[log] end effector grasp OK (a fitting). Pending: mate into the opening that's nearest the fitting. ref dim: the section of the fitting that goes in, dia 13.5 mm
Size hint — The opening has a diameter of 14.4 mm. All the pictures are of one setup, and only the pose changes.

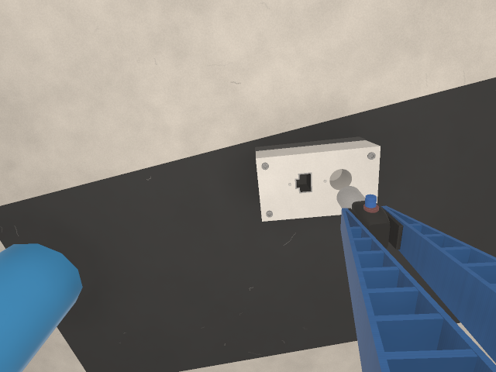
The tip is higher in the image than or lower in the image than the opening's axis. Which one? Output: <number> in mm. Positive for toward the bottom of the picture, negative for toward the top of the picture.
4
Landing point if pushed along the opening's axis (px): (338, 186)
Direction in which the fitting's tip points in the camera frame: [0.02, -0.41, 0.91]

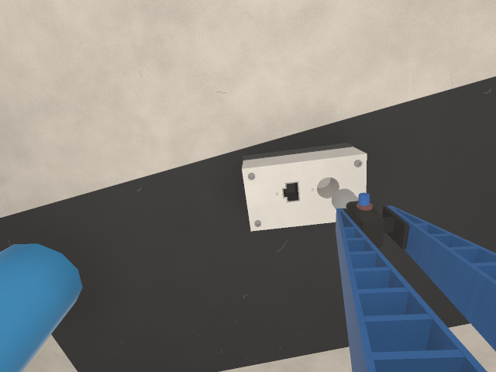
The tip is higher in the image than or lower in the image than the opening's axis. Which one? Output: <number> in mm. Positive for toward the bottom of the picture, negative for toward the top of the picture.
2
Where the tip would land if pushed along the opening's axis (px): (335, 190)
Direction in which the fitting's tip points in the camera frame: [0.01, -0.34, 0.94]

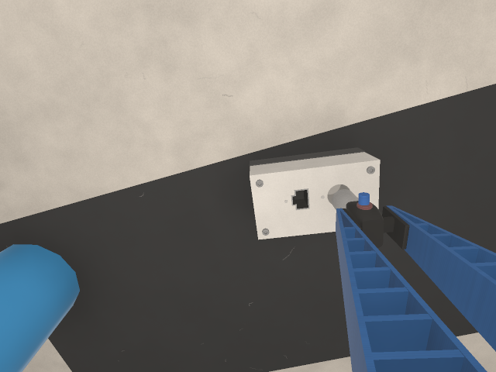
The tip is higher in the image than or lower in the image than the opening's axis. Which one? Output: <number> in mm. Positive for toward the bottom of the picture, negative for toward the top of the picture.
0
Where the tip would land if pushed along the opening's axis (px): (339, 195)
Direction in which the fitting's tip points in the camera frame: [0.02, -0.33, 0.95]

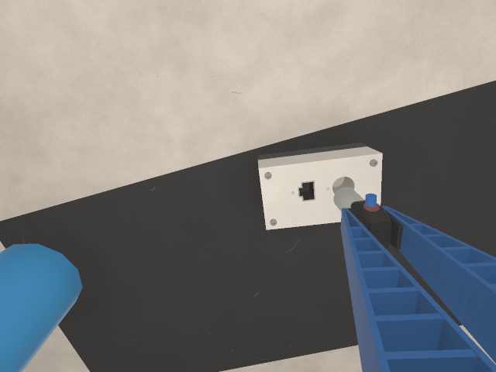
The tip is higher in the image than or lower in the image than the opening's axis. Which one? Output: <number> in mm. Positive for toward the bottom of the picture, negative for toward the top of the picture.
1
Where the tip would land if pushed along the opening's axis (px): (336, 187)
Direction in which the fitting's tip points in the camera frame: [-0.05, -0.38, 0.93]
